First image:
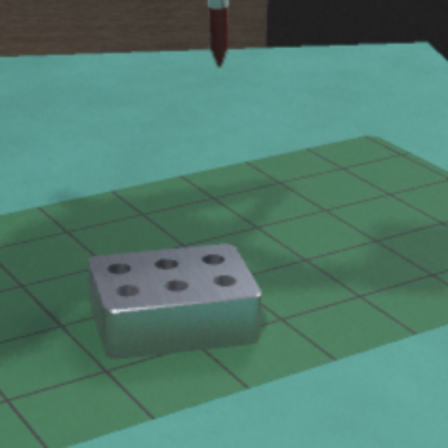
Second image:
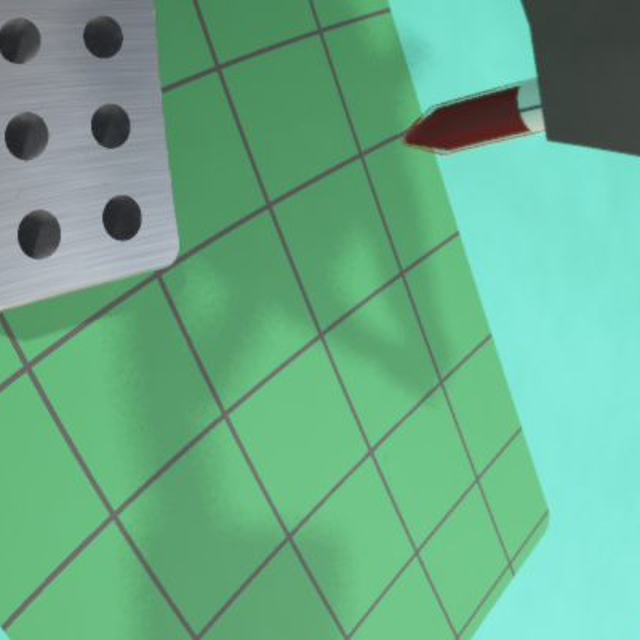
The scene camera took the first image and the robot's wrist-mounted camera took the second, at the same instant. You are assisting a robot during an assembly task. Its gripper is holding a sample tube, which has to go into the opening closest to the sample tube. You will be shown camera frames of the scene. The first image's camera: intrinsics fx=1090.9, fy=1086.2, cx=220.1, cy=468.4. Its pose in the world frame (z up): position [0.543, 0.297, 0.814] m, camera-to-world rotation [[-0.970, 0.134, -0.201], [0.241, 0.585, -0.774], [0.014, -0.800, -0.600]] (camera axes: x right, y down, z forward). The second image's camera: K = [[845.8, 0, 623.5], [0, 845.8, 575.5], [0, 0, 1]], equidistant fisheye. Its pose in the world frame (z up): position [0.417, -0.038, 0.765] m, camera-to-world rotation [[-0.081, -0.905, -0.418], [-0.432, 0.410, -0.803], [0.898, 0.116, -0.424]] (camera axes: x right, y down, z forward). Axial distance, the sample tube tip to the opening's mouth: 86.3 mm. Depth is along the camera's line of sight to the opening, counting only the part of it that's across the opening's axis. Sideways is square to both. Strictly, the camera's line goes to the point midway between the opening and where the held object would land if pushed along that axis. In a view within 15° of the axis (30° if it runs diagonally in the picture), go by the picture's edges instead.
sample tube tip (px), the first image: (219, 67)
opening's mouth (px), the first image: (213, 259)
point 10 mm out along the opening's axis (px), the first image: (213, 239)
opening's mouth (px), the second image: (122, 217)
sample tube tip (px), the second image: (404, 140)
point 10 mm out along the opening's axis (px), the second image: (145, 209)
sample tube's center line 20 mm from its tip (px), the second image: (509, 112)
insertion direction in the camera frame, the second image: [-0.90, -0.12, 0.42]
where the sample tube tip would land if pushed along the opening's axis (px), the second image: (118, 225)
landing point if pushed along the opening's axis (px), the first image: (217, 260)

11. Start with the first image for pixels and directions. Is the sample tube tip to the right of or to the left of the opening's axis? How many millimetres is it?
right, 1.8 mm

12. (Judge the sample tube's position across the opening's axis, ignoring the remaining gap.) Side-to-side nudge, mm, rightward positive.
-1.8 mm

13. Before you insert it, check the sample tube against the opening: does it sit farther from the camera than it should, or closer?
Closer

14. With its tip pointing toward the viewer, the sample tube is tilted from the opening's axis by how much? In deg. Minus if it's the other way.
-2

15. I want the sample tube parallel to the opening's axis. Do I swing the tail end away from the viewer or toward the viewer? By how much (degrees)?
away, 2°
